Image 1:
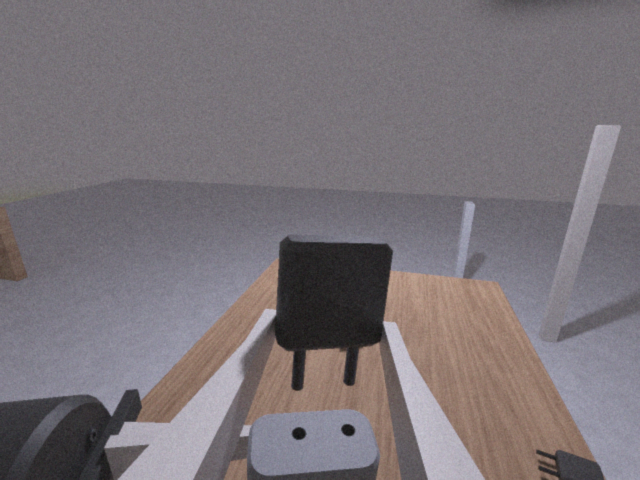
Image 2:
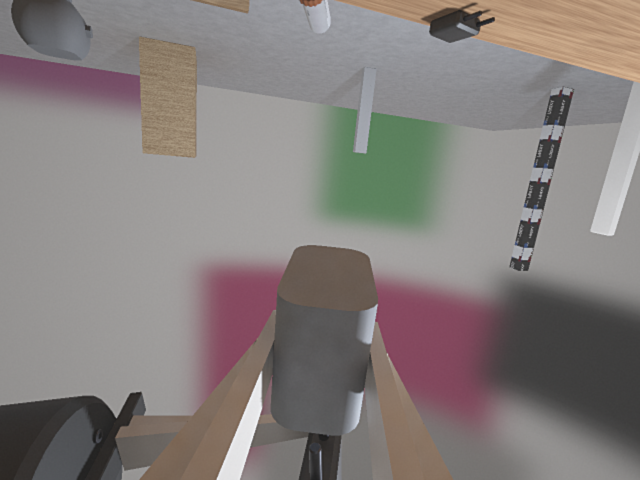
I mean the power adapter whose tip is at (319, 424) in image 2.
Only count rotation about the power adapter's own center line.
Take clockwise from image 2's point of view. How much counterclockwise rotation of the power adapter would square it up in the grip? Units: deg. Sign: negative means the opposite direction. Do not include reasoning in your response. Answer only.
18
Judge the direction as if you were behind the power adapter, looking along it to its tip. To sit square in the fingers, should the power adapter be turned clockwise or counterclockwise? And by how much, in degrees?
18° clockwise
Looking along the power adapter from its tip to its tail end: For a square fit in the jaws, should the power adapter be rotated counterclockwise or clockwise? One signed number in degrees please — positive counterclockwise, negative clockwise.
18
